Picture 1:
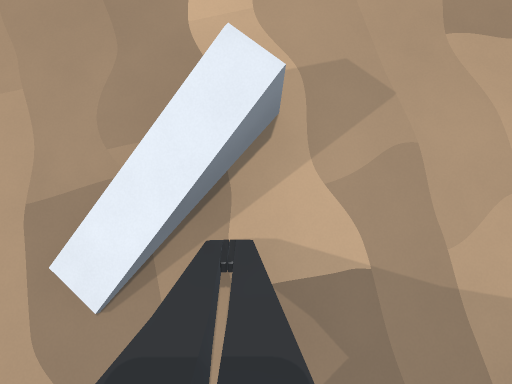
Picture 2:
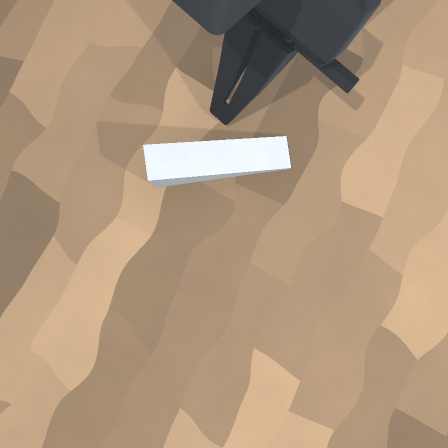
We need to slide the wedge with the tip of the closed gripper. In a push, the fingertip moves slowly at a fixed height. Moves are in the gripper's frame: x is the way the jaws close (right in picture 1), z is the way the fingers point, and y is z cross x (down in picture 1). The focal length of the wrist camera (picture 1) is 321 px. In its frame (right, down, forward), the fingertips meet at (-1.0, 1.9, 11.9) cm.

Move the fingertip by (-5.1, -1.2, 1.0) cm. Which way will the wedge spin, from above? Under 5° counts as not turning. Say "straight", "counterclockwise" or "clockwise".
clockwise

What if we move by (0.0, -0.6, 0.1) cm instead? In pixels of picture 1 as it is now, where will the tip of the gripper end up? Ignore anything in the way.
(229, 229)

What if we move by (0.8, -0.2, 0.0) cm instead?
(250, 238)
